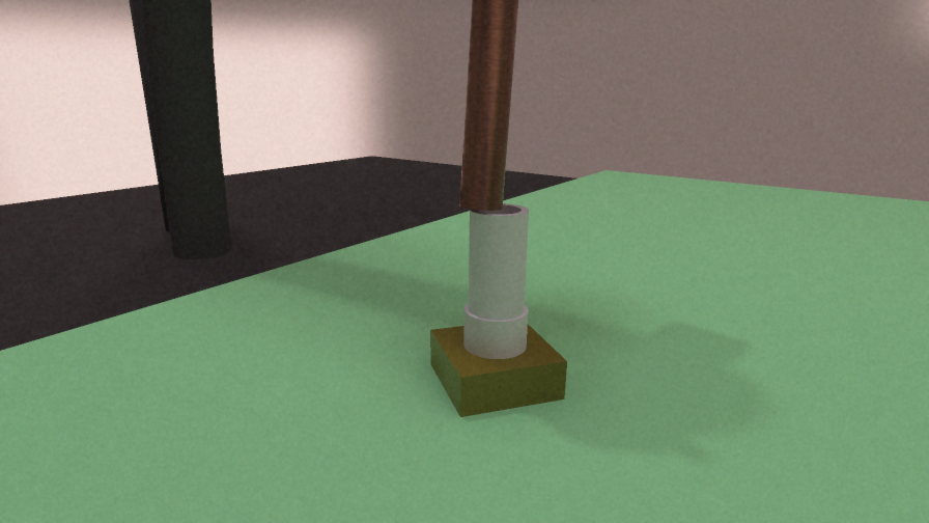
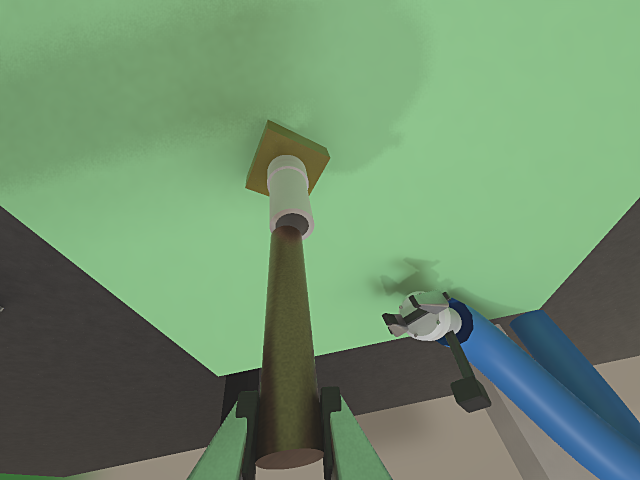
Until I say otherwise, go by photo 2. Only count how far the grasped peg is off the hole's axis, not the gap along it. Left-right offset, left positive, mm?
4 mm

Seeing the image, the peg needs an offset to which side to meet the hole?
The right

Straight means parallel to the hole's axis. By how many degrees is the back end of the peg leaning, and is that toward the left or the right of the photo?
2°, toward the left.

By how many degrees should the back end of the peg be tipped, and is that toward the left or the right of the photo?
2°, toward the right.

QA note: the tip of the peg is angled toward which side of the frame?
Right

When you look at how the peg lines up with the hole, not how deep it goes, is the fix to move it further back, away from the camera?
No

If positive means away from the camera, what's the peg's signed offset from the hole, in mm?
+8 mm

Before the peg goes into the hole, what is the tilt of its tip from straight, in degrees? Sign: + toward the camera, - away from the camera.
-6°
